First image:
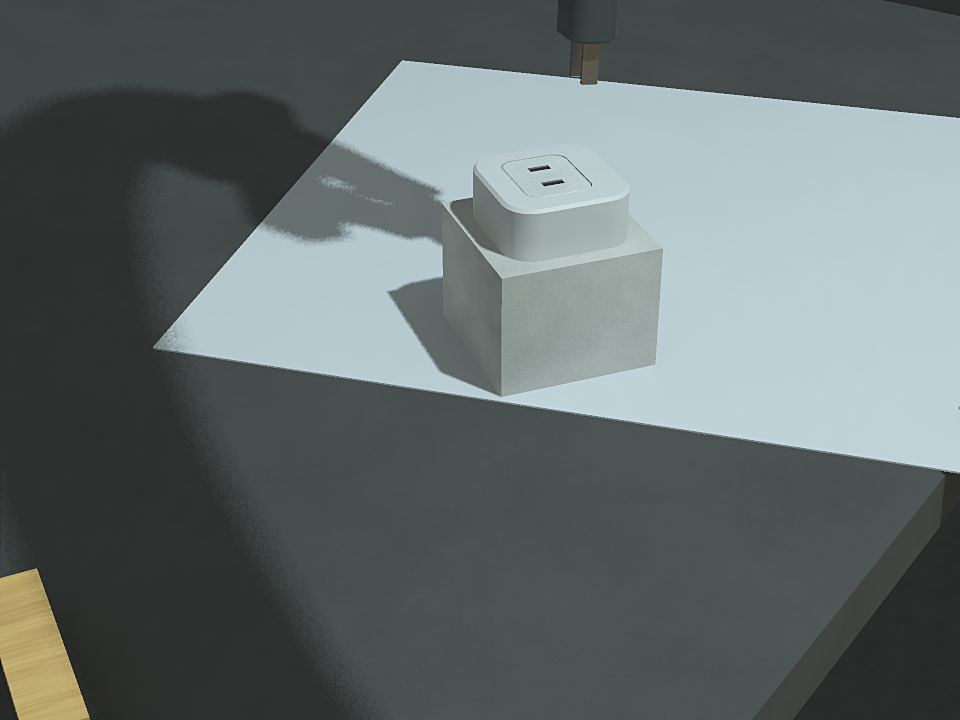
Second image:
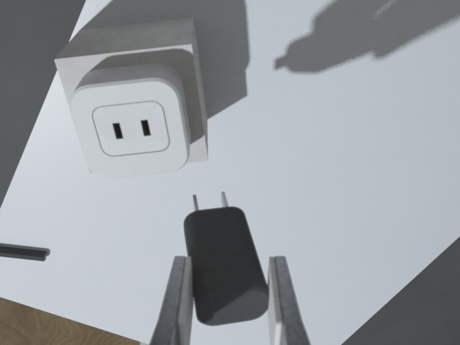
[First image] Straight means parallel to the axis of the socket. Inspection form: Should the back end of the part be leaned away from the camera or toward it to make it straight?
The back end should be leaned 8° toward the camera.

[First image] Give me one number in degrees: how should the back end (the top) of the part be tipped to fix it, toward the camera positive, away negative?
+8°

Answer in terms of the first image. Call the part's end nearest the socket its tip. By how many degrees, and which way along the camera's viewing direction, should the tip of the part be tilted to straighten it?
8° away from the camera

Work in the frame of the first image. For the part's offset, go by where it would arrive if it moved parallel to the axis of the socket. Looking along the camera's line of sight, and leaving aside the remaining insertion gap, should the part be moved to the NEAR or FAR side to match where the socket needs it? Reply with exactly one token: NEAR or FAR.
NEAR

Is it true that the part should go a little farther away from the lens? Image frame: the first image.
No

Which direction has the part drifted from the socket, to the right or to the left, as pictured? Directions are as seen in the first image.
It has drifted to the right.

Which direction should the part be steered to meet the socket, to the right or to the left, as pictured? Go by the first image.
It should be steered to the left.

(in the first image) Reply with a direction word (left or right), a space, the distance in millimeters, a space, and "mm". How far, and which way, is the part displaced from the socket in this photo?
right 12.7 mm
